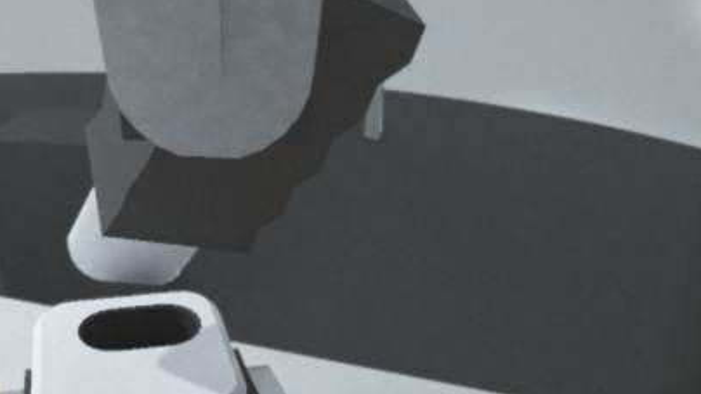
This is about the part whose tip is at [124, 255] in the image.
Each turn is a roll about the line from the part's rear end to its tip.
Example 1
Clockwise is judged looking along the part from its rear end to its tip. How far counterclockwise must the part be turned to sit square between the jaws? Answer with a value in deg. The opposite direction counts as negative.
-31

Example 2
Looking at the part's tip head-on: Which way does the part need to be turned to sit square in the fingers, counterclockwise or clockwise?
counterclockwise
